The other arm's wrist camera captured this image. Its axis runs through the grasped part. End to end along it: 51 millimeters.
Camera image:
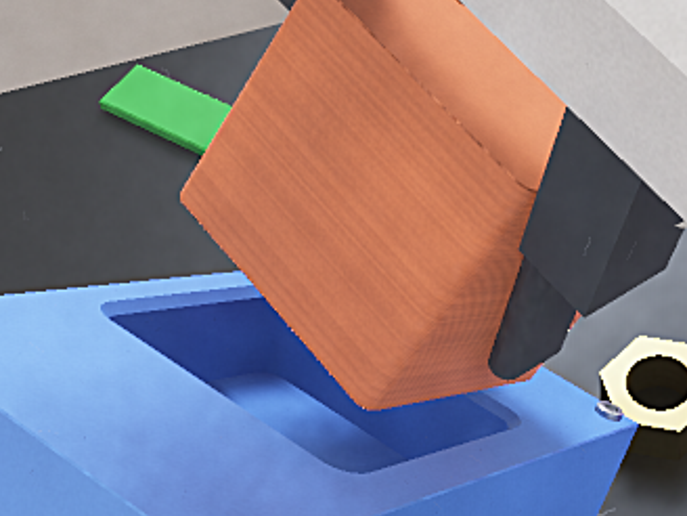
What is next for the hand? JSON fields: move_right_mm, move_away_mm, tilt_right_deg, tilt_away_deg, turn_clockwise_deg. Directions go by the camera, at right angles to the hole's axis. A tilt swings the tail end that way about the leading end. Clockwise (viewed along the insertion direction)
{"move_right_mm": -2.8, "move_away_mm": -8.7, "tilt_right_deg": -13, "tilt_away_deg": 9, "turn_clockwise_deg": -3}

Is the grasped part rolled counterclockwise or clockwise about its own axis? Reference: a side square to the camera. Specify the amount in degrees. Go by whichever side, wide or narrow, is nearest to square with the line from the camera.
27.7 degrees clockwise
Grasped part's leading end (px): x=362, y=290
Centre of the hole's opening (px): x=320, y=366
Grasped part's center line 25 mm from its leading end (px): x=430, y=194
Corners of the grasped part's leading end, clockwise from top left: x=171, y=192, x=362, y=192, x=536, y=380, x=363, y=414
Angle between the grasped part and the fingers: 30.9 degrees
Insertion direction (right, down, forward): [-0.36, 0.87, 0.34]
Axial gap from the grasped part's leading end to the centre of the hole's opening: 14.7 mm
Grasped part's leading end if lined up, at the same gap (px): x=344, y=299
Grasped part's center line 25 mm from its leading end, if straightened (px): x=405, y=175
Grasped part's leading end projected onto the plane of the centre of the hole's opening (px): x=338, y=356
